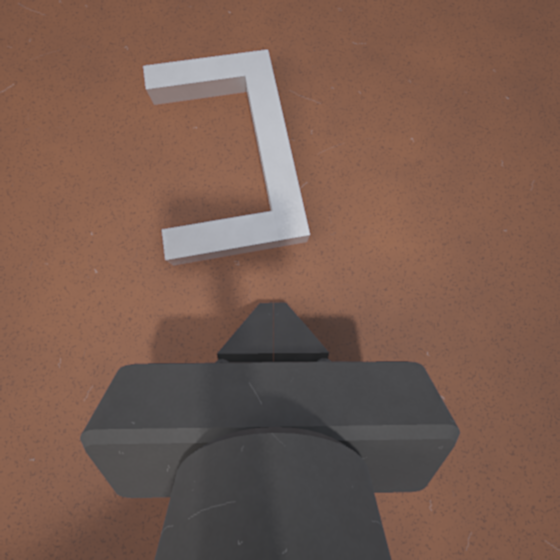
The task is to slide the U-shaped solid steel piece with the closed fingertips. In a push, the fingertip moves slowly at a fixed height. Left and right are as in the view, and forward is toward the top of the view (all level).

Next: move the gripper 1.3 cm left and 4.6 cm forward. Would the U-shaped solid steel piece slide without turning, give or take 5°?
Yes.

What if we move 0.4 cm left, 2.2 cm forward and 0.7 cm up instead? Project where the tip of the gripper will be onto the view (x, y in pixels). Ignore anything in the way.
[264, 261]

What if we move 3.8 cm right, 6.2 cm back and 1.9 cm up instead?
[368, 458]
